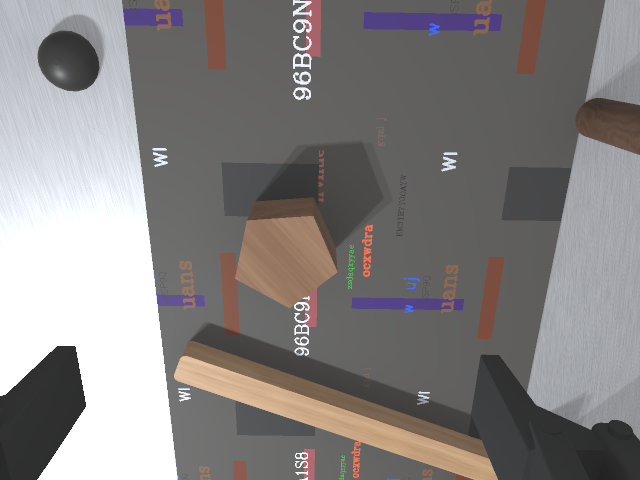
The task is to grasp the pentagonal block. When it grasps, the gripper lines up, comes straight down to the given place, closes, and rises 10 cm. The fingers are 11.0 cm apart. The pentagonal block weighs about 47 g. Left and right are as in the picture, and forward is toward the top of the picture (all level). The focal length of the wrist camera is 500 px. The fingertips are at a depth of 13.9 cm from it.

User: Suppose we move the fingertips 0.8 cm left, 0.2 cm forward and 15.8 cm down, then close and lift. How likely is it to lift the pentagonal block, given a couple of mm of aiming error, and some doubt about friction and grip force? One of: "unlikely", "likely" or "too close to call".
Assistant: likely

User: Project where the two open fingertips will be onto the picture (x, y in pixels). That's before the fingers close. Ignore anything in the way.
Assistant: (191, 204) and (383, 208)
